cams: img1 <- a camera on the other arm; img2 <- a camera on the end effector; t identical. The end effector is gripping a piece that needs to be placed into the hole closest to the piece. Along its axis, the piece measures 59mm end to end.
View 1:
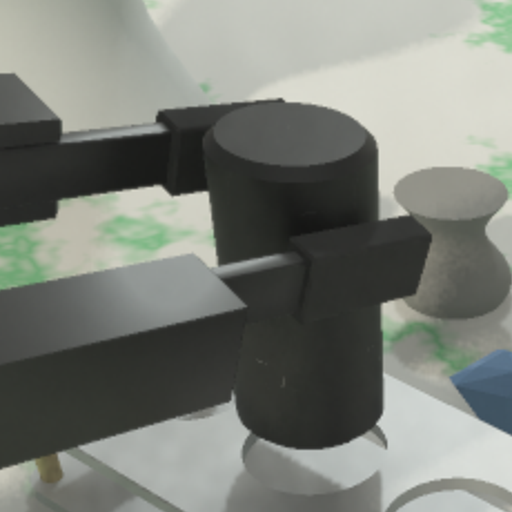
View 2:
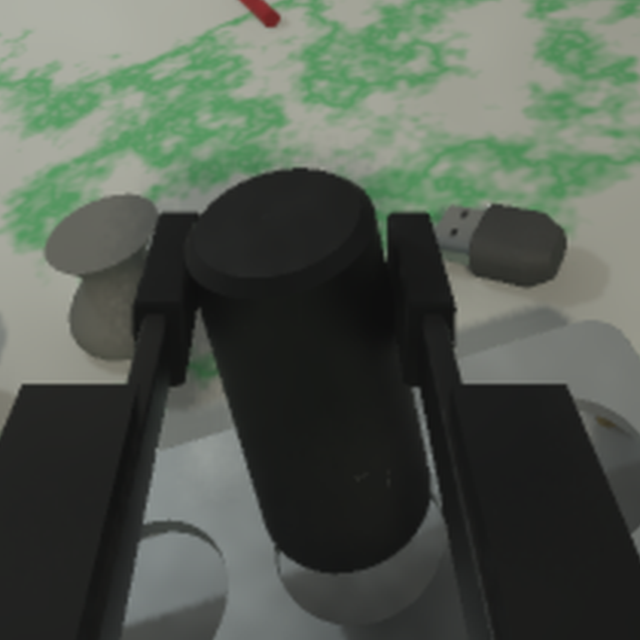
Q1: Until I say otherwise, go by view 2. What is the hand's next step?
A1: It's lined up and straight, so guide it straight in.
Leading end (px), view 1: (311, 412)
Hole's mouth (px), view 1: (315, 448)
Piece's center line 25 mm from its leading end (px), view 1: (303, 305)
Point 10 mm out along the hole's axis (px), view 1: (310, 410)
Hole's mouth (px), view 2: (358, 535)
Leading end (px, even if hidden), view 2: (347, 497)
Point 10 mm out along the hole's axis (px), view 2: (347, 496)
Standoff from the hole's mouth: 9.5 mm
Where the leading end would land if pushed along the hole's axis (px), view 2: (358, 534)
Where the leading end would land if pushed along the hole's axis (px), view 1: (316, 448)
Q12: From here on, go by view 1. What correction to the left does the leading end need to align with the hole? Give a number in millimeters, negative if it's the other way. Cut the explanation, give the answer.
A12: 0.2
